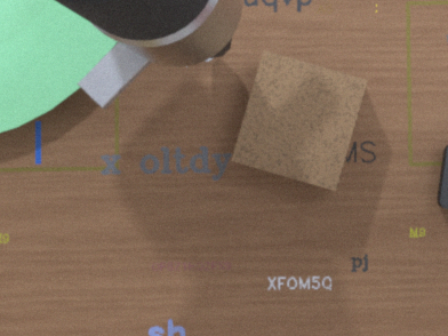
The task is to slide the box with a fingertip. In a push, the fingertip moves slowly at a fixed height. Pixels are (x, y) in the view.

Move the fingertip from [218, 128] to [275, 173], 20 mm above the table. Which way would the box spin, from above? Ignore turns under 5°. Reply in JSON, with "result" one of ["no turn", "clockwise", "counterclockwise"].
{"result": "counterclockwise"}

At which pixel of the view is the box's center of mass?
[301, 123]
